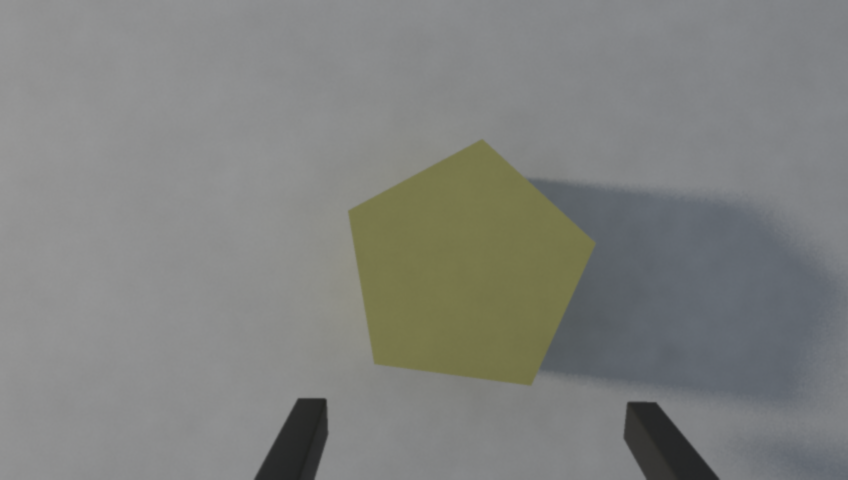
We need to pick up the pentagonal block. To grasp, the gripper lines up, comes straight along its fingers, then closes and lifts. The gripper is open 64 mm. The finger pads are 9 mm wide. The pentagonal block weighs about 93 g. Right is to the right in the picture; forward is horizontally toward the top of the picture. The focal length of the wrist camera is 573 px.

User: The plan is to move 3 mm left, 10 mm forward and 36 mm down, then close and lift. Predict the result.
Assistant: It's held firmly, and lifts cleanly.

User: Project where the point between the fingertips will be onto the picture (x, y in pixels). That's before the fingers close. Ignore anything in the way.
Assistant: (454, 354)

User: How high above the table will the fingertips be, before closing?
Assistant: 21 mm

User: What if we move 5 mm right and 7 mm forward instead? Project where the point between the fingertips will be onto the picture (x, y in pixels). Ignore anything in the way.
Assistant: (500, 387)

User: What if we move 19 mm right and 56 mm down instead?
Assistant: (523, 380)

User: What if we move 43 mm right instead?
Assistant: (675, 419)
